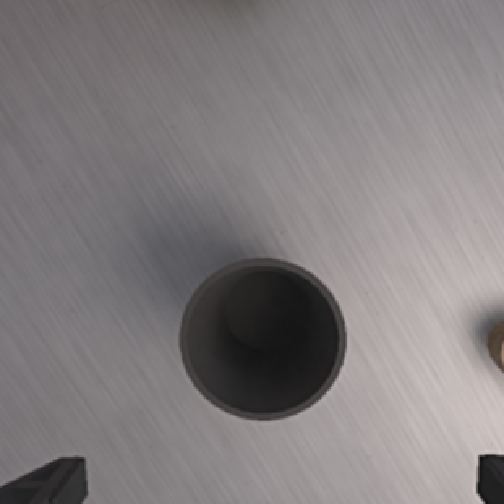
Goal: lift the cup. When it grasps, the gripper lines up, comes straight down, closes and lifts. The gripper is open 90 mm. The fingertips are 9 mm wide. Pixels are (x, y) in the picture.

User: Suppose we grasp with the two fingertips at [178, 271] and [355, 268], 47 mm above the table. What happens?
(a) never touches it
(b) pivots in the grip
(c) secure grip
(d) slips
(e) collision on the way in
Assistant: d
